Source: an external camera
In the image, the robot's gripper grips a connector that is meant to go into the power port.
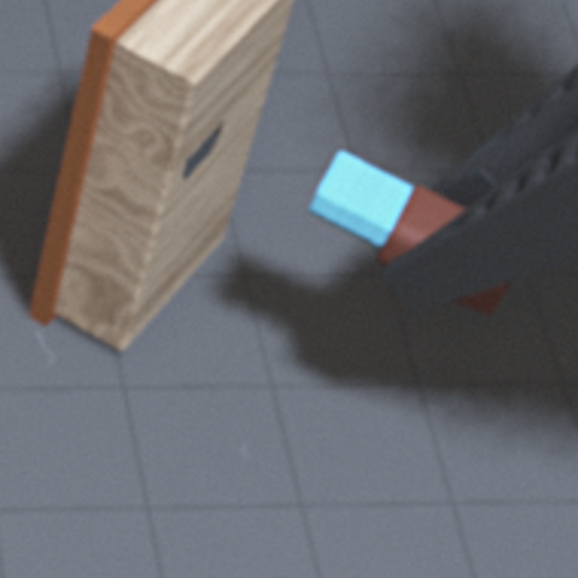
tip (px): (322, 184)
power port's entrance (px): (201, 153)
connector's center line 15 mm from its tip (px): (384, 216)
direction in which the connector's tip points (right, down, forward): [-0.87, -0.47, 0.10]
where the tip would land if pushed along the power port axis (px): (221, 130)
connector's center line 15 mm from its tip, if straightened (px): (382, 216)
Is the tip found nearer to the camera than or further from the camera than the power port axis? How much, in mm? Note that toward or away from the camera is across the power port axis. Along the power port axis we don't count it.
Hard to tell from this view: probably between 0.0 mm and 12.0 mm further. A closer look or another angle would help.
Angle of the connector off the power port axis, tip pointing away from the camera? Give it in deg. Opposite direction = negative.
-11
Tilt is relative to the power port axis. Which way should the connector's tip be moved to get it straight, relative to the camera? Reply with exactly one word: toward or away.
away
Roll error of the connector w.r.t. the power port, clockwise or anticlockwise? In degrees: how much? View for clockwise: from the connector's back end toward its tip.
4 deg clockwise
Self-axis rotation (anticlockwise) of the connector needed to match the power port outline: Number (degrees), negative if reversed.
4
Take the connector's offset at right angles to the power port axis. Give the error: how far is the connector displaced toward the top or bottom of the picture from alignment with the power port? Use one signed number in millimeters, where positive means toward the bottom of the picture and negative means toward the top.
-6.2 mm
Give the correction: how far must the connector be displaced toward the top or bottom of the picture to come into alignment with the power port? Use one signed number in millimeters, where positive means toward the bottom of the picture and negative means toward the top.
+6.2 mm
